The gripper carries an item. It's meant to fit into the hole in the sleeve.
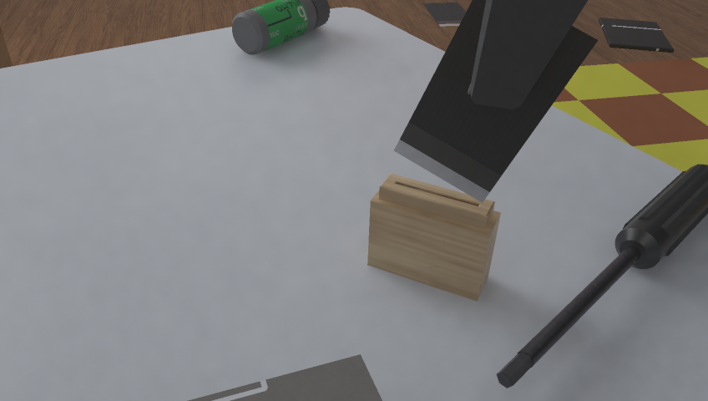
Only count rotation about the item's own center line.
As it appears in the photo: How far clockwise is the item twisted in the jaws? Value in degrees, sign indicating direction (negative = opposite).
22
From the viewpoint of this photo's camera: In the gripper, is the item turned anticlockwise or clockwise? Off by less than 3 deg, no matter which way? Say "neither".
clockwise
